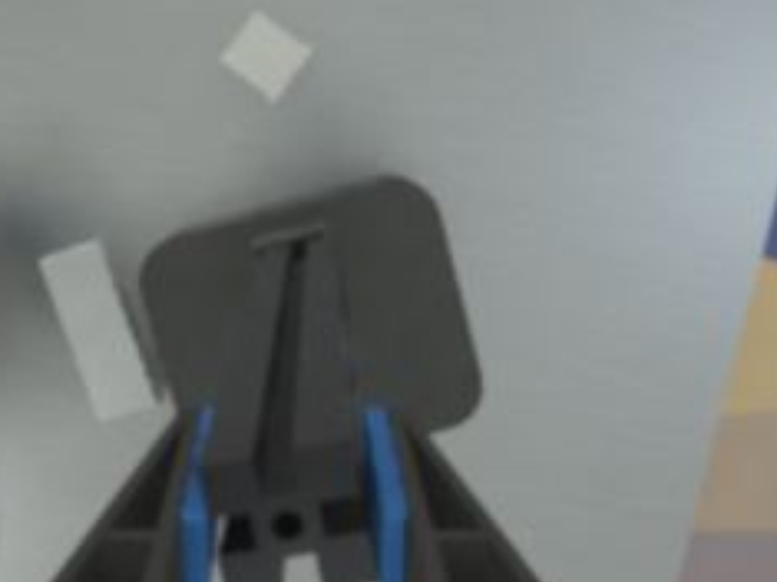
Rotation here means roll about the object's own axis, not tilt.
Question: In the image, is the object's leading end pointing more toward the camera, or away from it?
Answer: away
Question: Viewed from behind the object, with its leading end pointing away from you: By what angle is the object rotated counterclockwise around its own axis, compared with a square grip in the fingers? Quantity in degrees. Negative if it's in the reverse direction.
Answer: 11
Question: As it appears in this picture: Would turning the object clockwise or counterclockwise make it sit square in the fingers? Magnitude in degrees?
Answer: clockwise, 11°
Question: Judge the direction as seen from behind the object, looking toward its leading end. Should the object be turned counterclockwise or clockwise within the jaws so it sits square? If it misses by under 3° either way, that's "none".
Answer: clockwise
